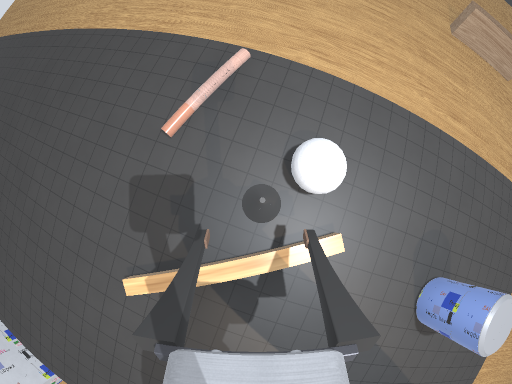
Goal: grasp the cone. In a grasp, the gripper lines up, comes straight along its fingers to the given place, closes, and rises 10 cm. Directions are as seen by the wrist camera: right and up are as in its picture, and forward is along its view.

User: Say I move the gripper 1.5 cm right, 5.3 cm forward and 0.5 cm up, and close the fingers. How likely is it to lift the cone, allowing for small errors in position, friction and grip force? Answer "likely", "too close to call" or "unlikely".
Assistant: unlikely

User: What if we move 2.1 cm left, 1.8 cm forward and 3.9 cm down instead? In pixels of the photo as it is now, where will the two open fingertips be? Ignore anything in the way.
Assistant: (192, 271) and (274, 273)

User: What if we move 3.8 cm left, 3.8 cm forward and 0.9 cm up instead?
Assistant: (178, 215) and (254, 216)

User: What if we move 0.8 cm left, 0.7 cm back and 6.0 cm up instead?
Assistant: (197, 155) and (294, 154)

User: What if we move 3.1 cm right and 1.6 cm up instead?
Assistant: (249, 212) and (341, 211)
